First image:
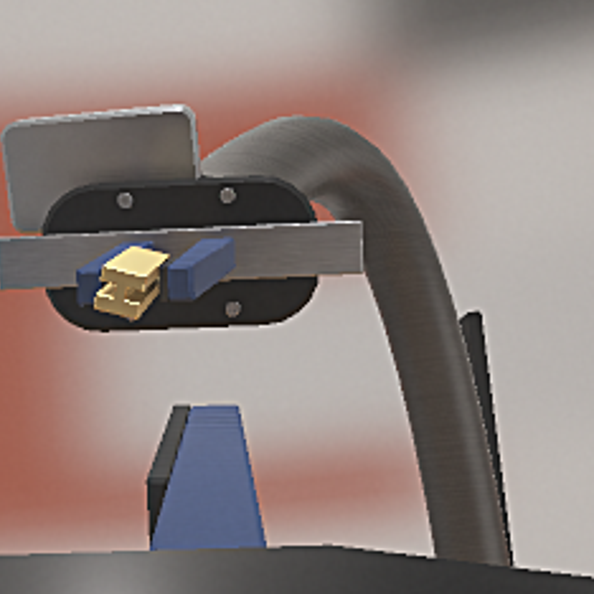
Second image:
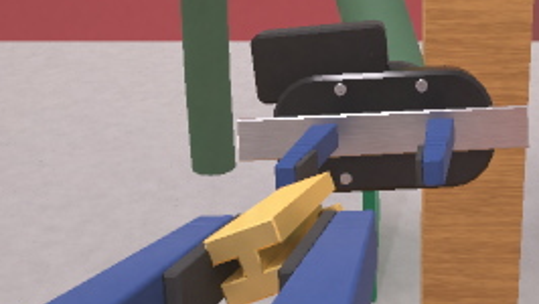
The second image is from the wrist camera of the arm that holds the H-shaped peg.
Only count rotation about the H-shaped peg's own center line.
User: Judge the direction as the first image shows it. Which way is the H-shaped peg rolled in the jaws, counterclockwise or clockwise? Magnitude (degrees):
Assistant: 17° clockwise

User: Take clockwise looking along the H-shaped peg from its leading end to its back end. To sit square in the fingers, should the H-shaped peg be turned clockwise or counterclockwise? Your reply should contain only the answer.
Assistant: counterclockwise

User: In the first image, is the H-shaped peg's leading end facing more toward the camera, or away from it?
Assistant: toward

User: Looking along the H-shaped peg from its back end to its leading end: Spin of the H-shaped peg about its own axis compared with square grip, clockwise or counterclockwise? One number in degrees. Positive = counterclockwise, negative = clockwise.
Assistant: 17

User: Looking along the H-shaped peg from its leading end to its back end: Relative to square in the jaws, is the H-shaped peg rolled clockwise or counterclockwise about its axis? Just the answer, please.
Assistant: clockwise
